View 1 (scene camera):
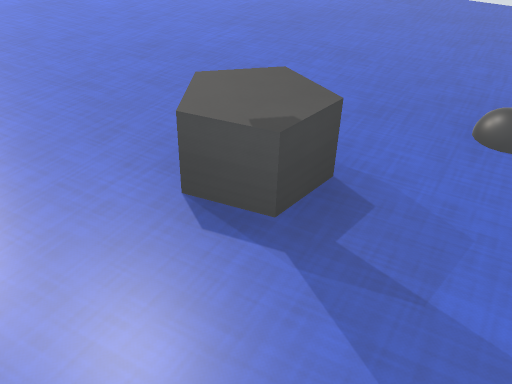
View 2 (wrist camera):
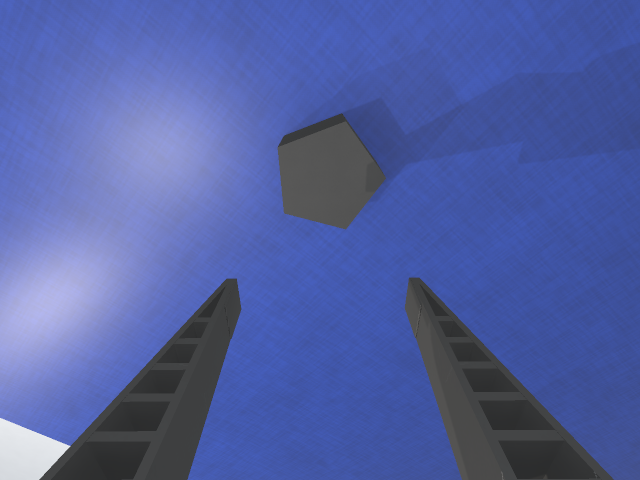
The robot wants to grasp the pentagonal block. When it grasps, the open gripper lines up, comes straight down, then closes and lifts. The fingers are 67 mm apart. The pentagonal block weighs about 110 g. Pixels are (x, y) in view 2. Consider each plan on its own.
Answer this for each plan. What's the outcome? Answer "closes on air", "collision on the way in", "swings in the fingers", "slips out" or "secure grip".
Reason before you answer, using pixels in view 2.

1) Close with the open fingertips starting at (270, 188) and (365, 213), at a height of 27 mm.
Way in: clear.
The fingers overlap it by 11 mm from their tips.
Width at the pads: 53 mm
Once gripped, the pads press on it about 20° from head-on.
Weight: about 110 g
Center of mass: (327, 171), 19 mm horizontally from the middle of where it's gripped
The pads can hold that.
Answer: secure grip

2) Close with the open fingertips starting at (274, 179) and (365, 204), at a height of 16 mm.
Way in: clear.
The fingers overlap it by 23 mm from their tips.
Width at the pads: 55 mm
Once gripped, the pads press on it about 20° from head-on.
Weight: about 110 g
Center of mass: (327, 171), 16 mm horizontally from the middle of where it's gripped
The pads can hold that.
Answer: secure grip
